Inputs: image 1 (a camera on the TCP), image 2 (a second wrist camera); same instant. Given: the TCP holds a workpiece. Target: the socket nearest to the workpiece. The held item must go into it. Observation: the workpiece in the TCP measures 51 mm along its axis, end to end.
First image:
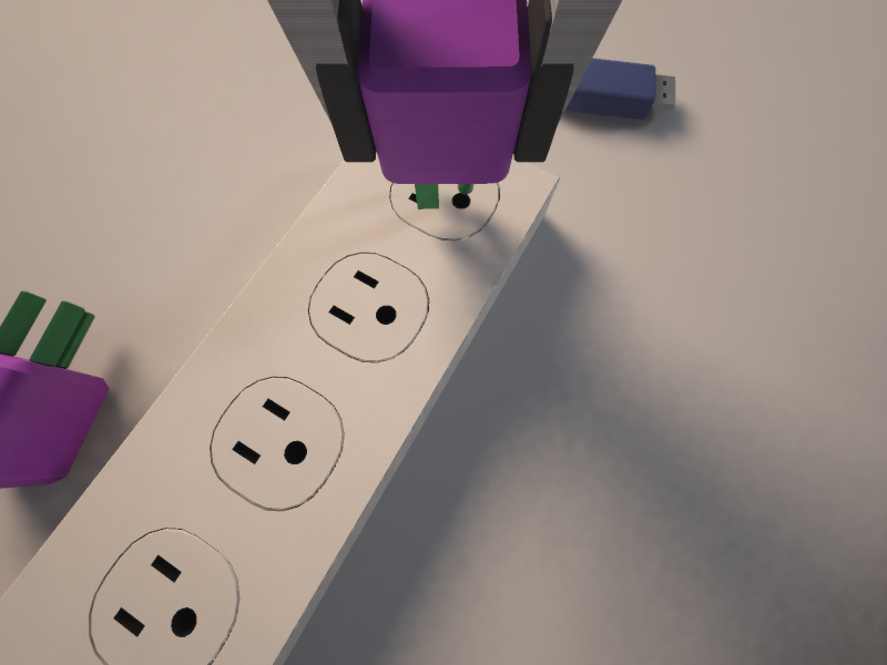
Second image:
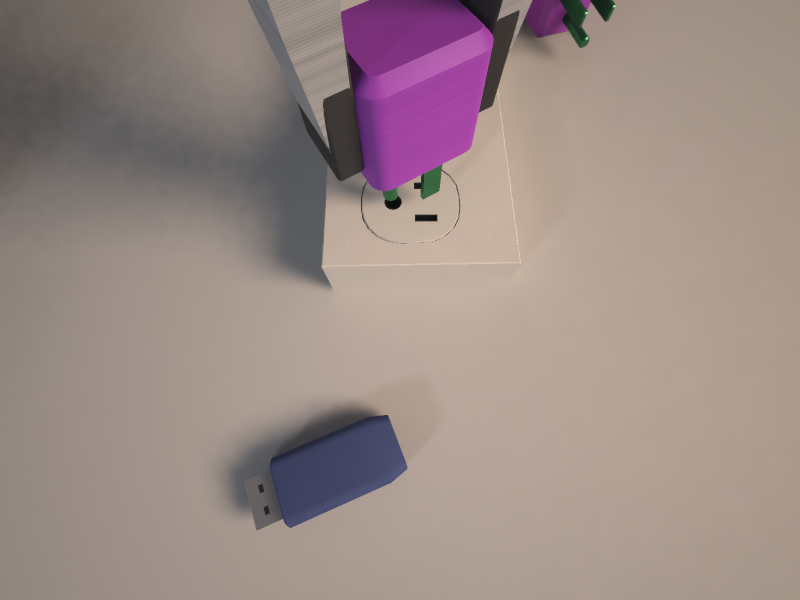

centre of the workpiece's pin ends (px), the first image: x=445, y=188
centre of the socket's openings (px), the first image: x=444, y=192
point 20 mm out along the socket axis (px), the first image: x=444, y=146
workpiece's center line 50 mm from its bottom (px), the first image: x=444, y=24
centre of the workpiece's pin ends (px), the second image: x=406, y=187
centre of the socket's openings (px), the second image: x=410, y=201
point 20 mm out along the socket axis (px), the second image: x=411, y=161
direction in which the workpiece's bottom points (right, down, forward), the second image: [0.02, 0.36, 0.93]
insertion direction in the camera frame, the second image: [0.01, 0.32, 0.95]
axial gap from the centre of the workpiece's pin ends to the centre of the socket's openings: 5.3 mm
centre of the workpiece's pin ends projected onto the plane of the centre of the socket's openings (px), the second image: x=406, y=197
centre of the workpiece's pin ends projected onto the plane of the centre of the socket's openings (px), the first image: x=445, y=199
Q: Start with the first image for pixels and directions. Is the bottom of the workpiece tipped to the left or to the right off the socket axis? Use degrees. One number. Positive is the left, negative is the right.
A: 0
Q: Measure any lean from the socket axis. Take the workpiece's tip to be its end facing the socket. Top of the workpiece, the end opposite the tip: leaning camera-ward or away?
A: Camera-ward
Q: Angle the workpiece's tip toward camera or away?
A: toward
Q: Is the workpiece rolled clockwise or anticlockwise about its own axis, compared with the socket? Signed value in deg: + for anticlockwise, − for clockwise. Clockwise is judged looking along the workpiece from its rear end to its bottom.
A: 30
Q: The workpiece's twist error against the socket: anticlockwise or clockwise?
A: The twist error is anticlockwise.
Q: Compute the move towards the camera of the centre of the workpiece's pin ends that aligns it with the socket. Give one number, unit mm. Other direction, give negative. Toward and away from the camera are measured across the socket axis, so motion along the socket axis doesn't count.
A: -2.3
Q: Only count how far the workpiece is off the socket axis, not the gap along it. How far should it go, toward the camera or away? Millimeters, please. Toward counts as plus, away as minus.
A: -2.3 mm
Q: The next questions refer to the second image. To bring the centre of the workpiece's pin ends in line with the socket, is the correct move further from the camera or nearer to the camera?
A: nearer
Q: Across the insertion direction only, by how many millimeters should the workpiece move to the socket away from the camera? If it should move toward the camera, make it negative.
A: -1.8 mm
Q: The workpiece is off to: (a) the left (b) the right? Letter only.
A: a
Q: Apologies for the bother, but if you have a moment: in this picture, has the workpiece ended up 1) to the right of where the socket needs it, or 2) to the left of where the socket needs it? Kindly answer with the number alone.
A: 2
